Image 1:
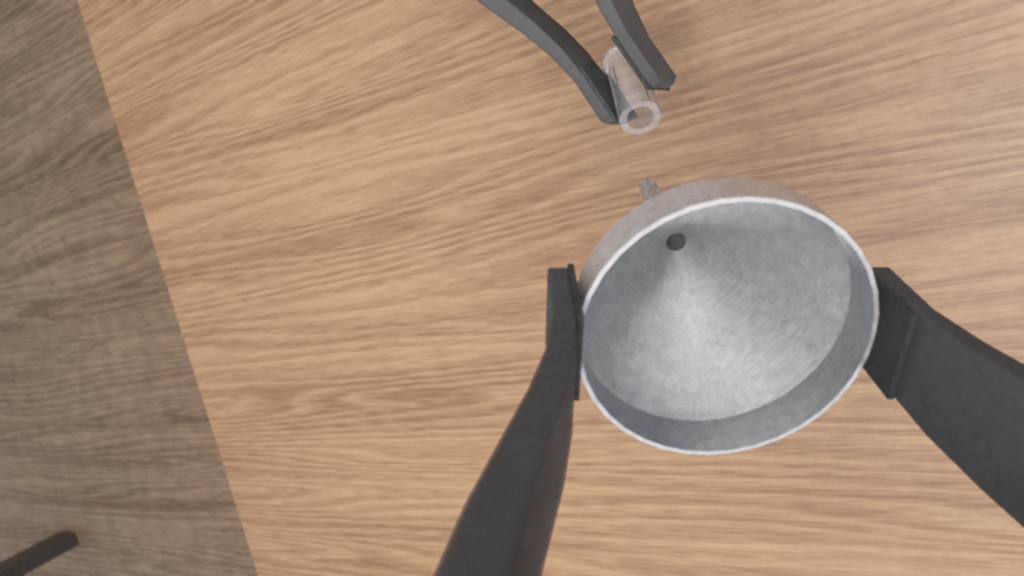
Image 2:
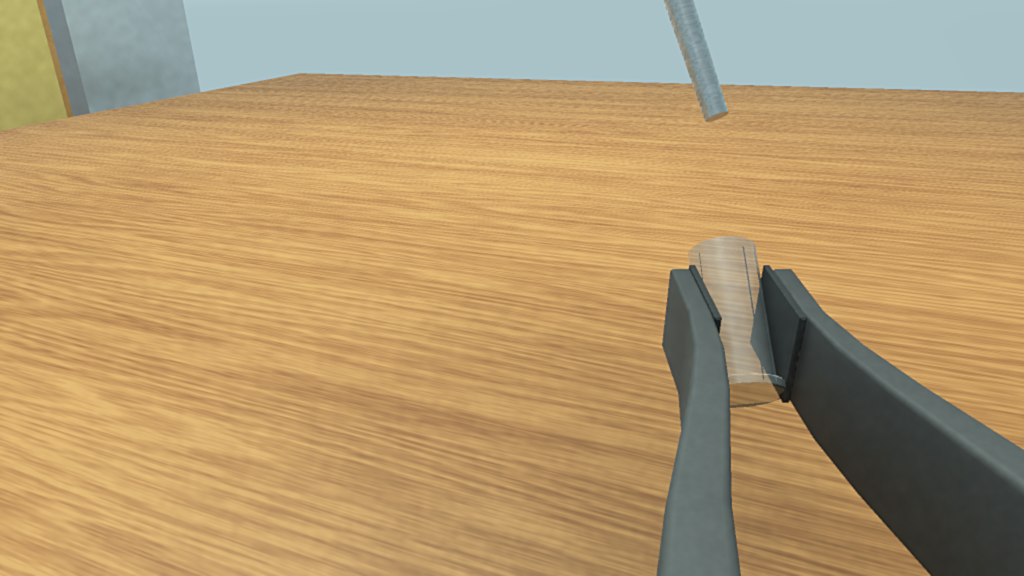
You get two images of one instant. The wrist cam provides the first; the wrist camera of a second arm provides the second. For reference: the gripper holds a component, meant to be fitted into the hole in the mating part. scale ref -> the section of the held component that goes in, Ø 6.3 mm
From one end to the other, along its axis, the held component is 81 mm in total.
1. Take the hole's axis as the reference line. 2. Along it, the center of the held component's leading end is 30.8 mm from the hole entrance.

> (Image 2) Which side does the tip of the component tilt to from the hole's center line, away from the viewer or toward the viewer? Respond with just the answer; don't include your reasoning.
away

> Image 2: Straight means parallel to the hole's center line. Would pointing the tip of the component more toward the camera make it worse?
No

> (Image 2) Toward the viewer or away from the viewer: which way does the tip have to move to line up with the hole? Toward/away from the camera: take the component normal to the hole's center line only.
away

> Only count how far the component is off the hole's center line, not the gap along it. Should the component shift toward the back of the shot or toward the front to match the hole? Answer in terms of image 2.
Toward the back

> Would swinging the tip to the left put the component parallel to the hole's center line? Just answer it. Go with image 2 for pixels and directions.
yes

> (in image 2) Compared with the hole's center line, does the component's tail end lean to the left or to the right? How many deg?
left, 9°

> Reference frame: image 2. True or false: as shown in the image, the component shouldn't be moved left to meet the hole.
False
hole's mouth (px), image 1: (640, 117)
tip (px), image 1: (647, 187)
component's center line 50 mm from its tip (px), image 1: (687, 264)
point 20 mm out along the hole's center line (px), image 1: (652, 161)
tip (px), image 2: (716, 116)
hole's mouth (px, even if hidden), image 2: (721, 251)
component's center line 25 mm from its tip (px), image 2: (681, 9)
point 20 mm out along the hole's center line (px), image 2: (709, 166)
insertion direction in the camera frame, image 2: [0.00, 0.91, -0.42]
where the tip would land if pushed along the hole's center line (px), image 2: (736, 245)
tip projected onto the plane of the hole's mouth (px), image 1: (629, 117)

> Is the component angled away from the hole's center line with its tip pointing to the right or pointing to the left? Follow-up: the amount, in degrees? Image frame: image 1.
left, 5°
